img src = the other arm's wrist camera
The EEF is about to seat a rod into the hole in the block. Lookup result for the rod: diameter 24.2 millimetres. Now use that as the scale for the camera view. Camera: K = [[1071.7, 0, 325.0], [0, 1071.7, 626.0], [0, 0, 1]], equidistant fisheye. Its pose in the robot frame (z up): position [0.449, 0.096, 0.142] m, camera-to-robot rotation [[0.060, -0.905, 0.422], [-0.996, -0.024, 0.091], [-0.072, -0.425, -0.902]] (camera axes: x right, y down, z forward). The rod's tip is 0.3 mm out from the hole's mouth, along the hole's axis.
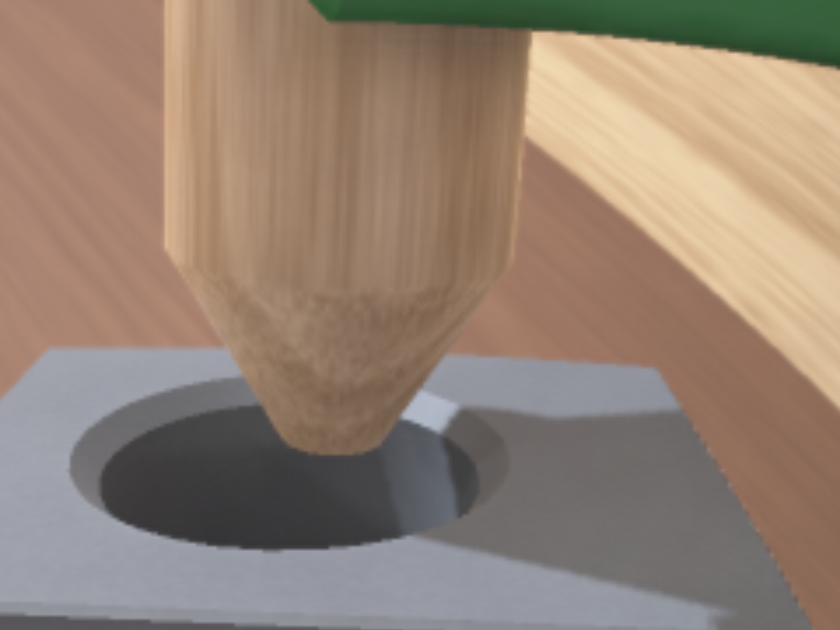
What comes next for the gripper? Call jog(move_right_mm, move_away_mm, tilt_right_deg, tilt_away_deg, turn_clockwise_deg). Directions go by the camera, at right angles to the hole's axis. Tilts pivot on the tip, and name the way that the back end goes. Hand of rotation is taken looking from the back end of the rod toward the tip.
jog(-3.2, -1.4, -1, -1, 0)
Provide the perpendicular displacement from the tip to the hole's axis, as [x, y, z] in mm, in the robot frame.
[-1.4, 3.0, 1.0]
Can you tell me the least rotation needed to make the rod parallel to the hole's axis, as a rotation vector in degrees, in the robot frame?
[-1, -1, 1]
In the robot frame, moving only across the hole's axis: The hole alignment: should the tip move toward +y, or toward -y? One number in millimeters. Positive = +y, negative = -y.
3.0
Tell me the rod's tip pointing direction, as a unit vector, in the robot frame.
[-0.54, 0.06, -0.84]
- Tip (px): (332, 435)
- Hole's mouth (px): (289, 445)
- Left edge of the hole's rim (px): (99, 447)
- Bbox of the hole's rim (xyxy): [98, 381, 481, 534]
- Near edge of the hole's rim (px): (284, 534)
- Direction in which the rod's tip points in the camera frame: [-0.03, 0.85, 0.53]
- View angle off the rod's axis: 68.1°
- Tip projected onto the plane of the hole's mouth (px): (332, 438)
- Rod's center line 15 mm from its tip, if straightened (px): (334, 238)
